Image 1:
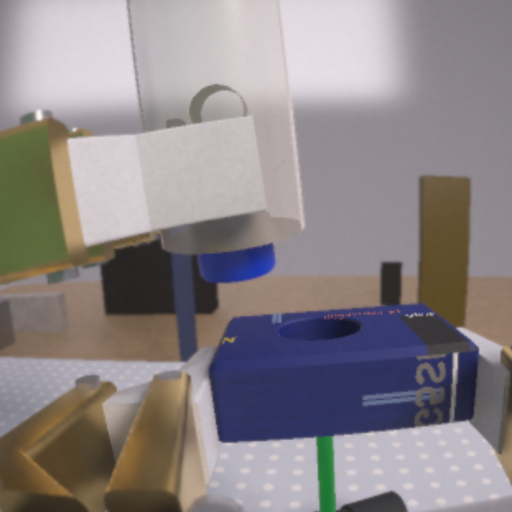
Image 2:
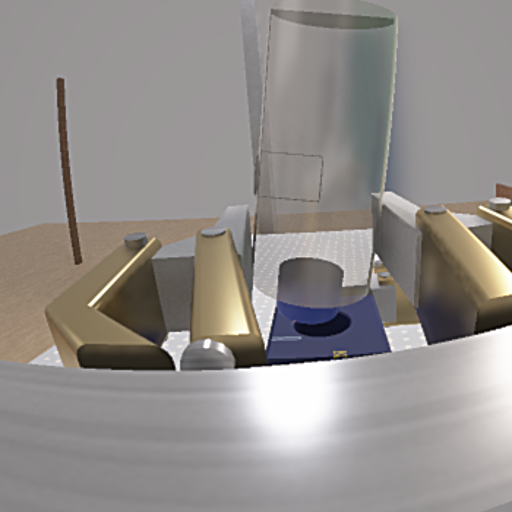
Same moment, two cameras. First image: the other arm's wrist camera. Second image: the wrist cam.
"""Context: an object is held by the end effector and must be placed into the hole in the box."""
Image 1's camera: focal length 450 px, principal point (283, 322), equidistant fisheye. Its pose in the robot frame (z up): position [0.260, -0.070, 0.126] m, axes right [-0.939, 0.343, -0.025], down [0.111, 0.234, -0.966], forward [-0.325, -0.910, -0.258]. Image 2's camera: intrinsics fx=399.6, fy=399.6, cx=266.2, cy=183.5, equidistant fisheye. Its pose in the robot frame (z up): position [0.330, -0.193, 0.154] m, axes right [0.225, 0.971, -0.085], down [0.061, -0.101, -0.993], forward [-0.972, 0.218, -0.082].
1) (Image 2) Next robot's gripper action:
Swing the object's tail end 9° left and 2° to the far side, pivoting on its tip. Move the object 4.0 mm right and 16.4 mm to the far side. Then slide it straight in.
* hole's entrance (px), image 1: (319, 327)
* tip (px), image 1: (238, 270)
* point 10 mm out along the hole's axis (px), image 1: (316, 281)
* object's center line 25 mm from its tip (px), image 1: (222, 155)
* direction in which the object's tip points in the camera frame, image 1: [0.11, 0.90, 0.41]
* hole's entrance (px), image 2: (321, 322)
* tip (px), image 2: (306, 308)
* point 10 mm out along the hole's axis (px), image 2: (320, 293)
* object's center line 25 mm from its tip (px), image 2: (317, 217)
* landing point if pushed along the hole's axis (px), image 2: (309, 350)
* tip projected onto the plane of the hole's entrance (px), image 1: (244, 328)

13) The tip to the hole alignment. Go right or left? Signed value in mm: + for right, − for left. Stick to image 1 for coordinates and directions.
16.4

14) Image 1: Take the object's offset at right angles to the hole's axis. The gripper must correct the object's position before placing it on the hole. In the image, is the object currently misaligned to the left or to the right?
To the left
